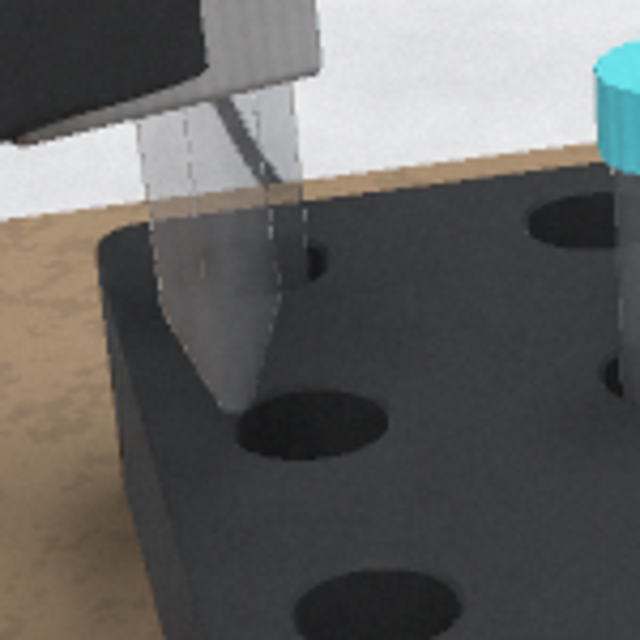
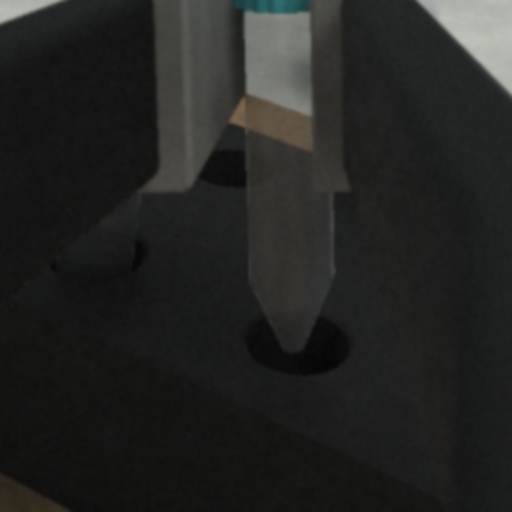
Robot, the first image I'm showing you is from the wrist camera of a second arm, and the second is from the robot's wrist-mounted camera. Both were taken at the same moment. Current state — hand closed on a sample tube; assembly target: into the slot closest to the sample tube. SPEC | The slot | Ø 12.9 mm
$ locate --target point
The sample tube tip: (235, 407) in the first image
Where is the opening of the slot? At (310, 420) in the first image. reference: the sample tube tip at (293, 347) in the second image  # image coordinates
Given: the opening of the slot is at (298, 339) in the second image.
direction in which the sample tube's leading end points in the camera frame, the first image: [0.10, 0.91, 0.41]

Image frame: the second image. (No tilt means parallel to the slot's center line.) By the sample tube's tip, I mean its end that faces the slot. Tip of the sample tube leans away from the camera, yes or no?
No
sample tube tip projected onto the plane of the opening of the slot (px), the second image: (289, 374)
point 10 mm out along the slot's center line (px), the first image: (300, 311)
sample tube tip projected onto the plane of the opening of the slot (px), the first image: (239, 445)

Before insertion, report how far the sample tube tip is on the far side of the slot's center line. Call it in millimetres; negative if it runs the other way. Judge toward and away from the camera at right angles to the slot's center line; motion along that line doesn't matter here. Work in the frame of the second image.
-7

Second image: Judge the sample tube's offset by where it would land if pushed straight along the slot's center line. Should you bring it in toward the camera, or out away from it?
Out away from it
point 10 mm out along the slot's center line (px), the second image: (310, 265)
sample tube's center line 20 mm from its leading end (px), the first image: (202, 167)

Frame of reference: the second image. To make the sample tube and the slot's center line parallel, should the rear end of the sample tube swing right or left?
right

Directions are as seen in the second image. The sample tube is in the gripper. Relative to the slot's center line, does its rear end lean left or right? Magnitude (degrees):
left, 9 deg
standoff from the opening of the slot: 4 mm

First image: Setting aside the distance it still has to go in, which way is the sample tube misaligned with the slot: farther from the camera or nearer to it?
Nearer

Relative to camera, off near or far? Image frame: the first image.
Near

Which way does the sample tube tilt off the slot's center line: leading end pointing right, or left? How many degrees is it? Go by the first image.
right, 2 deg

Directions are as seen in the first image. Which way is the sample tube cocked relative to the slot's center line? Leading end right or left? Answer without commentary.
right
